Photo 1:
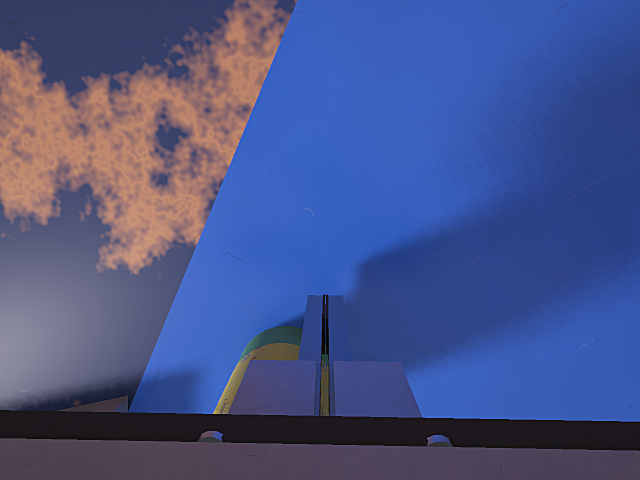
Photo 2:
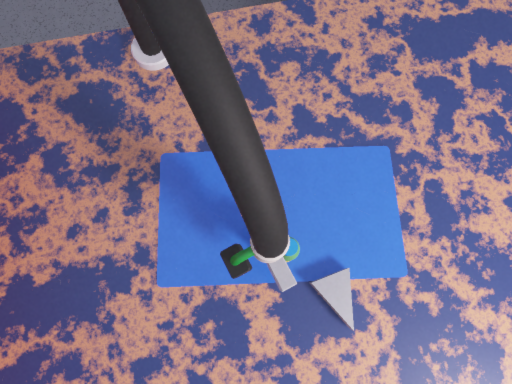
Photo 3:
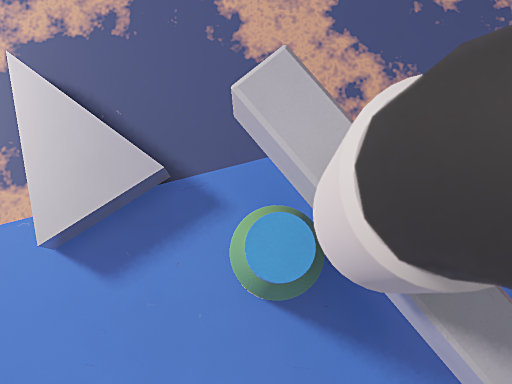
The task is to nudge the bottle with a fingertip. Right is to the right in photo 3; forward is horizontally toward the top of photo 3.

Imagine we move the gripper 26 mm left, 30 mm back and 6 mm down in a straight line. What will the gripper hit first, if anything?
The bottle
